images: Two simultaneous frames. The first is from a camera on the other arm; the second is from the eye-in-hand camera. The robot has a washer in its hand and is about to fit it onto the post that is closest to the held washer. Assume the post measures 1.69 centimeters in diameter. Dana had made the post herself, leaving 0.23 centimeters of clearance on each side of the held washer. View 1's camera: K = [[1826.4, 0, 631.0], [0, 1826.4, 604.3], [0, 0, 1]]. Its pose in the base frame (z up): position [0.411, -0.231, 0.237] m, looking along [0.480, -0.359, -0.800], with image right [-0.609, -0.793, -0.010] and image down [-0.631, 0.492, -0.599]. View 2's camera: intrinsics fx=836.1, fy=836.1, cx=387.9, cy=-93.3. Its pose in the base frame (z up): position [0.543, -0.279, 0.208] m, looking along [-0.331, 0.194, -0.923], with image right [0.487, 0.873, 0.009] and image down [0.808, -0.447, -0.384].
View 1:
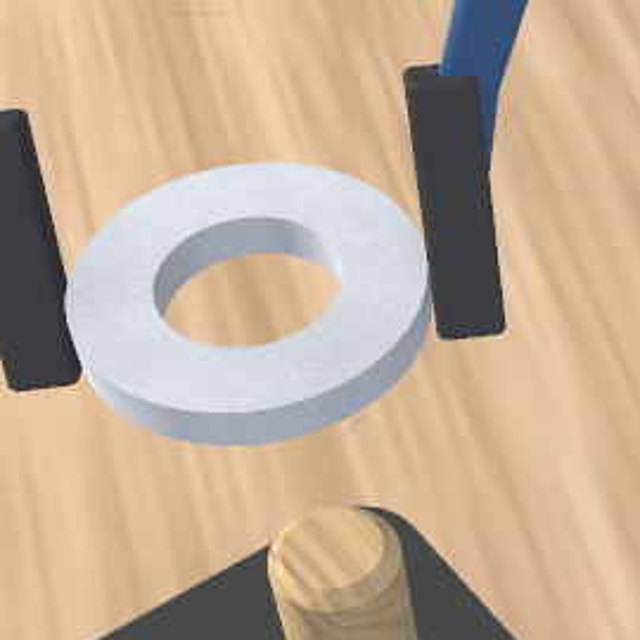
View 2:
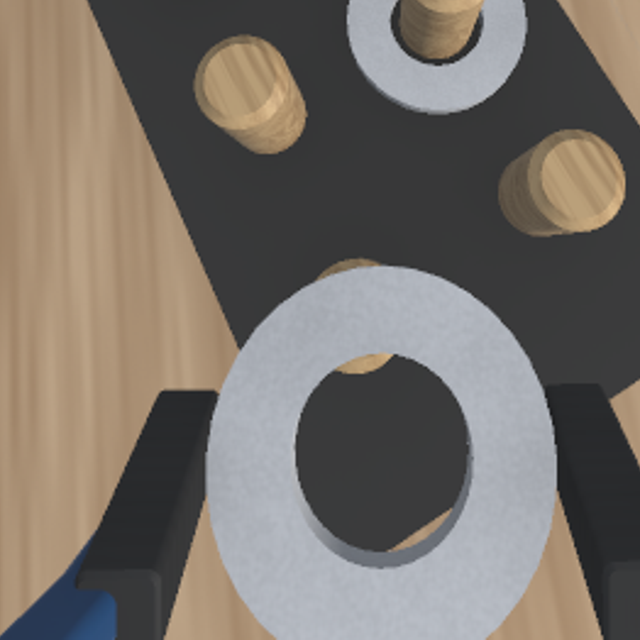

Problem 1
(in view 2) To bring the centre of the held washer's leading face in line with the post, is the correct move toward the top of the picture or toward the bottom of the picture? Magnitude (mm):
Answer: Up, 12.8 mm
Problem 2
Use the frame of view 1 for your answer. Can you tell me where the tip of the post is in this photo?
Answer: (332, 548)
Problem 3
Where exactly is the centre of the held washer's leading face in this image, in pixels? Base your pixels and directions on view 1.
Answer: (256, 316)
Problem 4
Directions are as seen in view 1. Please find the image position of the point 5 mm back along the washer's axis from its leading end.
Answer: (248, 284)
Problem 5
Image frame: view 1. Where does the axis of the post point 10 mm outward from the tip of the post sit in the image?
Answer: (320, 496)
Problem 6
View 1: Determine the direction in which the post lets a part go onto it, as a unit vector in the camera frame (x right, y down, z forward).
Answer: [0.01, 0.60, 0.80]
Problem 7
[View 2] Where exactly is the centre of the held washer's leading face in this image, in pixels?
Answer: (381, 446)
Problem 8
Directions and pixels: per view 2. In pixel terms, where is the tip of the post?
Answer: (355, 315)
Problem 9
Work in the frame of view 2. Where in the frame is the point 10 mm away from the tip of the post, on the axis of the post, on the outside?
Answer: (353, 320)
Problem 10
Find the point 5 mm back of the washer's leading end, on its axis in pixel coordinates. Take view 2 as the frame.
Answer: (381, 455)
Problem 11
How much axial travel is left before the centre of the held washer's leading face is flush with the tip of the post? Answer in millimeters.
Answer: 28.4 mm
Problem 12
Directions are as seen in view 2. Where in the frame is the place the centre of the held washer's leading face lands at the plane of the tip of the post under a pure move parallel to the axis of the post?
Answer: (381, 407)
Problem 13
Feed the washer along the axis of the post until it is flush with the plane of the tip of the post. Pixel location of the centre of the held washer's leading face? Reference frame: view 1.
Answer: (294, 475)
